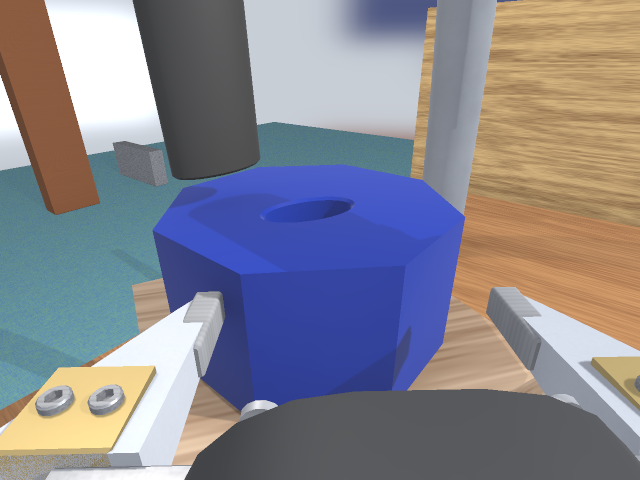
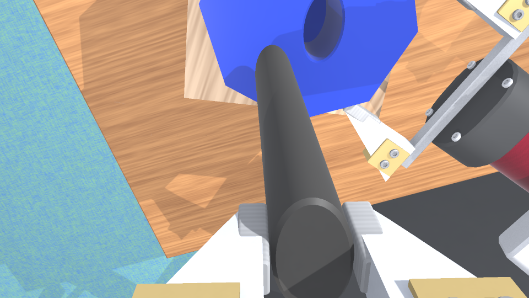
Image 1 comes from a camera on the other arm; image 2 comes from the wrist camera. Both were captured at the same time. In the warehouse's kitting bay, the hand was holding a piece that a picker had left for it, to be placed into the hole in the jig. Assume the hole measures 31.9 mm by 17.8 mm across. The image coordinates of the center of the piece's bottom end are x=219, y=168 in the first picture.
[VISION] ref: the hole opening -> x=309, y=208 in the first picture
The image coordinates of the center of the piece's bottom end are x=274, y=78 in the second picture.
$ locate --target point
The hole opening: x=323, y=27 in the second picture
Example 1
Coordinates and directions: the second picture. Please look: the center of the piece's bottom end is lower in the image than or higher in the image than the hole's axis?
Lower

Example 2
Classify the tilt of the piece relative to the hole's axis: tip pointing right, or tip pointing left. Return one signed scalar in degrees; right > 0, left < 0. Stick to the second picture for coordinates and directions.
-1

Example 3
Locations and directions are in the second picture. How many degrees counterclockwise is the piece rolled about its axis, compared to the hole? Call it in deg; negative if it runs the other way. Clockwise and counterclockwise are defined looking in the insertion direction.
+13

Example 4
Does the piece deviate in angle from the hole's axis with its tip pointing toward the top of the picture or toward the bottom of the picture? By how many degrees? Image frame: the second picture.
Up, 3°

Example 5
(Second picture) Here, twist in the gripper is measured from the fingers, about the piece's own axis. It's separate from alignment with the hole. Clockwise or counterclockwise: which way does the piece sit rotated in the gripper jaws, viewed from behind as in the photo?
Counterclockwise

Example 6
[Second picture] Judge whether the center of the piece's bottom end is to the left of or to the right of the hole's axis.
Left
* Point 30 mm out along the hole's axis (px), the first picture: x=307, y=114
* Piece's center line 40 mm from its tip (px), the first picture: x=197, y=33
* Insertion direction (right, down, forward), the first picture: [0.00, 0.90, 0.44]
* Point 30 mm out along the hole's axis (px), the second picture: x=335, y=39
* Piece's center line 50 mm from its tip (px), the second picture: x=283, y=123
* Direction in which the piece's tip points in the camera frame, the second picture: [-0.05, -0.47, 0.88]
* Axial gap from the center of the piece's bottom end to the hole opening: 12 mm
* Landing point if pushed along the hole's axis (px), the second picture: x=272, y=71
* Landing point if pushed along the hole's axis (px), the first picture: x=223, y=201
